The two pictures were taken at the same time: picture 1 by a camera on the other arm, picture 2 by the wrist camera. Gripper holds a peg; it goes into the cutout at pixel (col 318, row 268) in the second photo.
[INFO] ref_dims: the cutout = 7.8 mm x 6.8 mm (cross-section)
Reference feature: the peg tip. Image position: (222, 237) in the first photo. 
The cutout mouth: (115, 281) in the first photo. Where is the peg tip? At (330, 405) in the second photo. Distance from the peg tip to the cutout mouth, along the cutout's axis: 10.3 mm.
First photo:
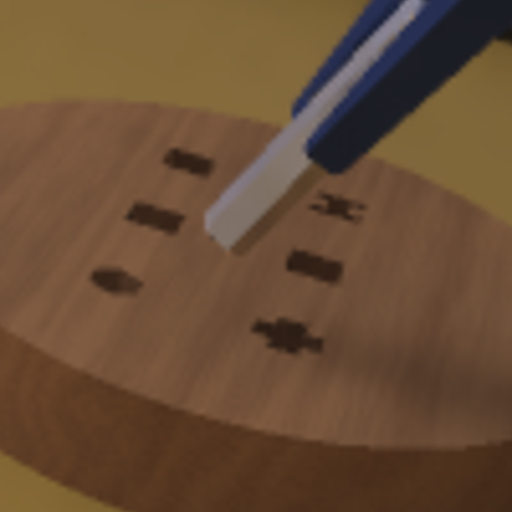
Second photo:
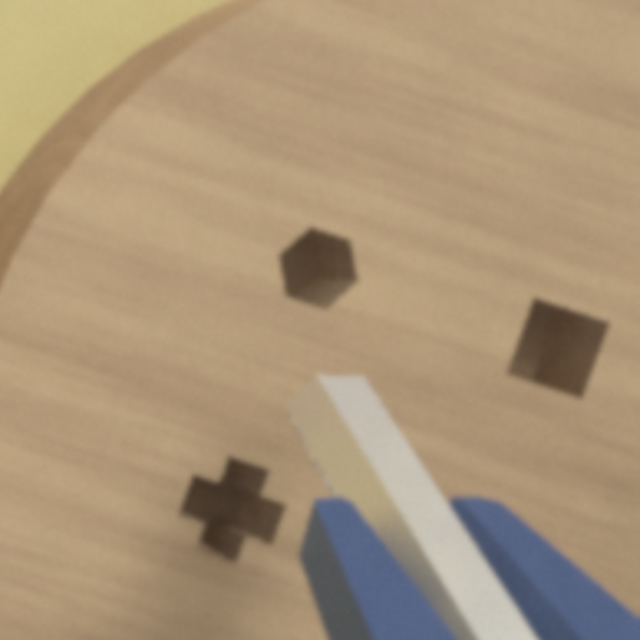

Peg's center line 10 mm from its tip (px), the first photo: (277, 181)
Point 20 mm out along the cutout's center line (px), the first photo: (155, 140)
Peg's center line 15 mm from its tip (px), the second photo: (395, 513)
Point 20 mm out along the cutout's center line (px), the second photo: (441, 284)
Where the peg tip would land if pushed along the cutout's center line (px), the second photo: (275, 388)
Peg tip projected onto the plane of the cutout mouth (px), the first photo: (200, 308)
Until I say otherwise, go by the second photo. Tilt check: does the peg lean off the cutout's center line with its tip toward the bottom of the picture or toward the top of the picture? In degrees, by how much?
Up, 25 deg
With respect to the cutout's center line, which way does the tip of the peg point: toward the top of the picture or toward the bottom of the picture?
Up
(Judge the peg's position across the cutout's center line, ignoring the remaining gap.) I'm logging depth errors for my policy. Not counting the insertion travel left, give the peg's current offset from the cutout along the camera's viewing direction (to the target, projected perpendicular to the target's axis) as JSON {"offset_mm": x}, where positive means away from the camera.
{"offset_mm": -1.3}
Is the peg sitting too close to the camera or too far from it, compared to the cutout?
Too close
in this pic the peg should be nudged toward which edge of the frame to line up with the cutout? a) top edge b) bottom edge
a
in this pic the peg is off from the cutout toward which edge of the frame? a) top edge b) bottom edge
b
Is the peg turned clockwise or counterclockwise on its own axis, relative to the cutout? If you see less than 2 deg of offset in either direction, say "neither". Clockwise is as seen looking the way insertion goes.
Counterclockwise
